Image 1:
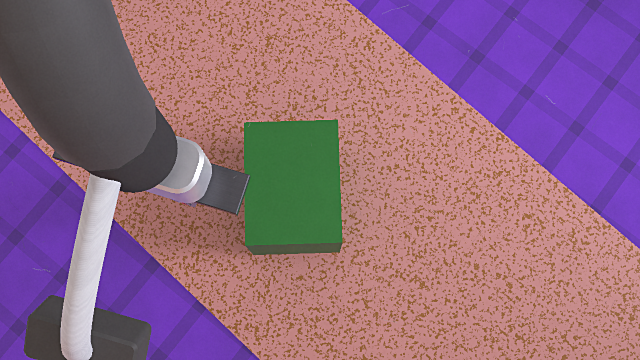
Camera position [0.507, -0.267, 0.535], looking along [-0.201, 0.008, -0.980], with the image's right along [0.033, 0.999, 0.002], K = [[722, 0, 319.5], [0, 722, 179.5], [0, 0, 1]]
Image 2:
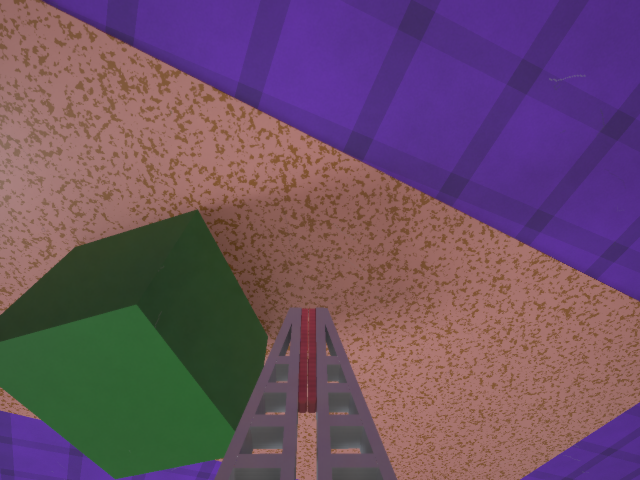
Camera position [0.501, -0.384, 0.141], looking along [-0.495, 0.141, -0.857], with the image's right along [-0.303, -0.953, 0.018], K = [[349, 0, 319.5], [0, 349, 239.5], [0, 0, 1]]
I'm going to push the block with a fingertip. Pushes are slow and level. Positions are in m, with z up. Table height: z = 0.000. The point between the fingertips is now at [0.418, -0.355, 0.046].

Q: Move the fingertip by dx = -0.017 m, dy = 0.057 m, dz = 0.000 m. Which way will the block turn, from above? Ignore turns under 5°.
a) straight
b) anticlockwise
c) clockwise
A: c

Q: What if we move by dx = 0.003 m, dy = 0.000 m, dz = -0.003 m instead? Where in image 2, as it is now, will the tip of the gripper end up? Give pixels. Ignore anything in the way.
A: [306, 301]

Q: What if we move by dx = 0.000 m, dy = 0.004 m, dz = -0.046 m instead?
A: [301, 248]

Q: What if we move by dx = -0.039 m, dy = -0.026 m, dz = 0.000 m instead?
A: [400, 365]

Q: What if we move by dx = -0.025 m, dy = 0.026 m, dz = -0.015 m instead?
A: [272, 343]

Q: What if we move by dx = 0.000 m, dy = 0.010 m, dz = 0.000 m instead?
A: [281, 319]

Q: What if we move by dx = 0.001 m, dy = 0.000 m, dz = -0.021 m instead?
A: [308, 274]

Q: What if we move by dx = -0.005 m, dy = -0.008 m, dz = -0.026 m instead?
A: [331, 275]
